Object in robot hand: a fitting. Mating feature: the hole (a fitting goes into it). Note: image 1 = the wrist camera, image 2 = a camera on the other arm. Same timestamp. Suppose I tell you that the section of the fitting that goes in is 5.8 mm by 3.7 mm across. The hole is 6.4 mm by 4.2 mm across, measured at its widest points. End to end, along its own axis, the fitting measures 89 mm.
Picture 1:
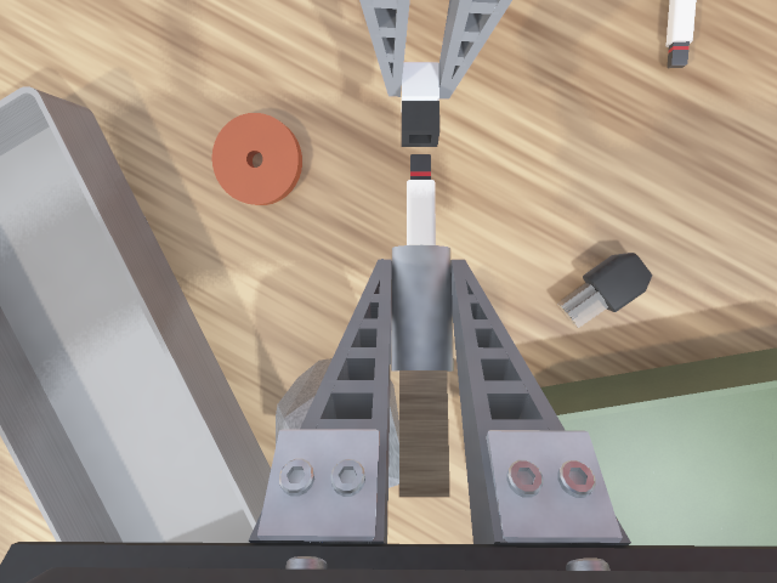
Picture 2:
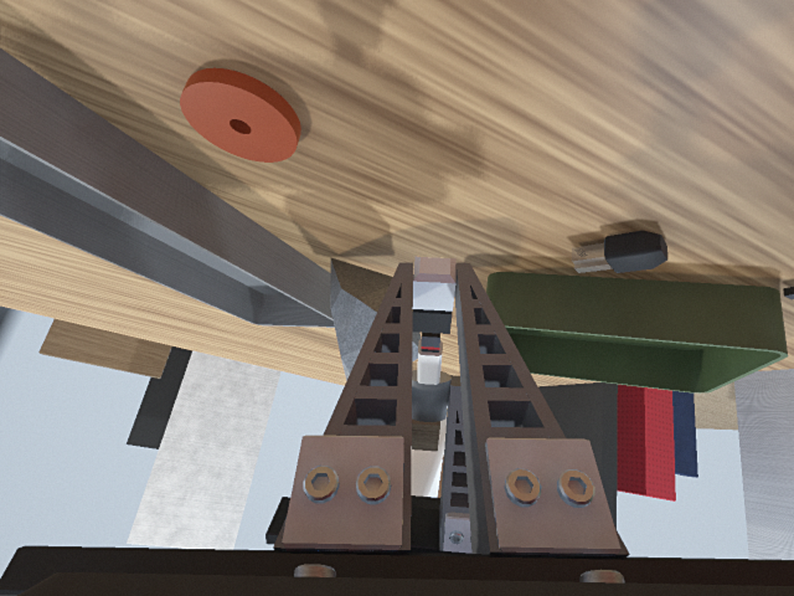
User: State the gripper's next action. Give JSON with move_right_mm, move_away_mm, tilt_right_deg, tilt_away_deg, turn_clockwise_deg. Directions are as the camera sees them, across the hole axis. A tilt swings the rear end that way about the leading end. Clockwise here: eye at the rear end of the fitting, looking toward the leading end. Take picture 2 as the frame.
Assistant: {"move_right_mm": 0.0, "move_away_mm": 0.0, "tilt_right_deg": 0, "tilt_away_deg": 0, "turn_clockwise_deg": 0}
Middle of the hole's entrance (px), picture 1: x=420, y=139
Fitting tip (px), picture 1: x=420, y=157
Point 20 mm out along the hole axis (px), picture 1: x=420, y=202
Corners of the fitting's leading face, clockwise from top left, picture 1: x=410, y=154, x=430, y=154, x=430, y=160, x=410, y=160
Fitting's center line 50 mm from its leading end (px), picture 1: x=422, y=331
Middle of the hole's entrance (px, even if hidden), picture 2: x=431, y=320
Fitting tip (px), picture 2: x=431, y=332
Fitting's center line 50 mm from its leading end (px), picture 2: x=427, y=404
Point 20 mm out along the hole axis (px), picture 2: x=429, y=356
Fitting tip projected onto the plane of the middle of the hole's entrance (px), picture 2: x=431, y=320
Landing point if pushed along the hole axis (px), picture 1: x=420, y=139
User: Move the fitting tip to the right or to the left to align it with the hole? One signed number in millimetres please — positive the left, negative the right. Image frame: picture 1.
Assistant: 0.0
